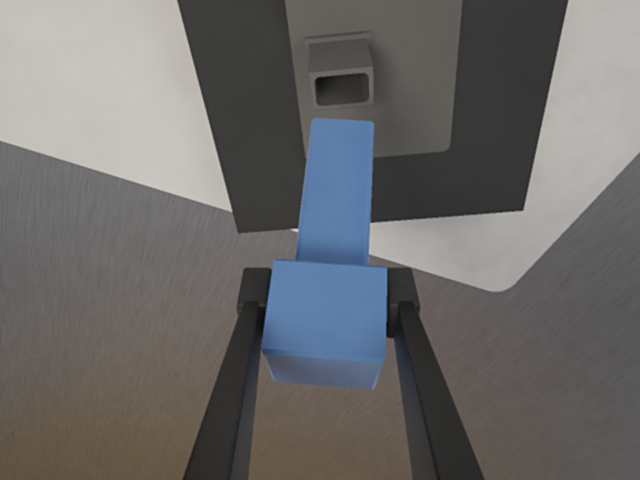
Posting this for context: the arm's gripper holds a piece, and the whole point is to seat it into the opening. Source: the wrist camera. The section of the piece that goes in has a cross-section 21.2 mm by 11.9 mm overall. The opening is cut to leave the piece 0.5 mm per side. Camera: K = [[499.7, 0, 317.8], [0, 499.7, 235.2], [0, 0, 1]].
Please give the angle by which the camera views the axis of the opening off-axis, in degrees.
24

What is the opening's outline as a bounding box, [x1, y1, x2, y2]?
[313, 72, 369, 106]

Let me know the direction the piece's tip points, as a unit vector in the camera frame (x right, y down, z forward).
[0.08, -0.87, 0.49]

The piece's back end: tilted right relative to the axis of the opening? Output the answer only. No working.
No

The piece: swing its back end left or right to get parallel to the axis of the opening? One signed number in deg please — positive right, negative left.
8

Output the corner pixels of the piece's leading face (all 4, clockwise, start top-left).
[311, 117], [374, 121], [371, 144], [312, 141]

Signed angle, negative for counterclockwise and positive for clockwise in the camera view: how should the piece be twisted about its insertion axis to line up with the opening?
-5°

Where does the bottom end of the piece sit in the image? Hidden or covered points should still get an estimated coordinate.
[342, 131]

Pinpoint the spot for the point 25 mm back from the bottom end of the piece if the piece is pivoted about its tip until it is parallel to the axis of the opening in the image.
[345, 171]

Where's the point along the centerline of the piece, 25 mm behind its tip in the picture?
[337, 191]

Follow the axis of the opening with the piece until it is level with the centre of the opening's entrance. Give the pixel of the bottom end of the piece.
[337, 83]

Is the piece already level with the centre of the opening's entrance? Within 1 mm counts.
No

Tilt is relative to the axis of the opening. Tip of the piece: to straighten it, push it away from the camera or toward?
Away

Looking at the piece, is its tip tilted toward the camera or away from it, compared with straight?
toward

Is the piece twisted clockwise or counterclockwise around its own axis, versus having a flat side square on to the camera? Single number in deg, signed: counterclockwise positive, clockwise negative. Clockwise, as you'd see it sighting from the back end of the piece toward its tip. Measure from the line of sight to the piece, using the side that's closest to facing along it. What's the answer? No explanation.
1

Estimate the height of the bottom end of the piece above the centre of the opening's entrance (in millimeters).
40

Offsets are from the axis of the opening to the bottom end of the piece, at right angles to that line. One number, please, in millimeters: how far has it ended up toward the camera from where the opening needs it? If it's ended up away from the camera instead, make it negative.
+3 mm

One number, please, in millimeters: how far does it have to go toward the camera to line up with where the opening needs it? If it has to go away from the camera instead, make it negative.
-3 mm

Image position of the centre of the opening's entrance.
[342, 89]

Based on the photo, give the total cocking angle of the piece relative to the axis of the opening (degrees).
21
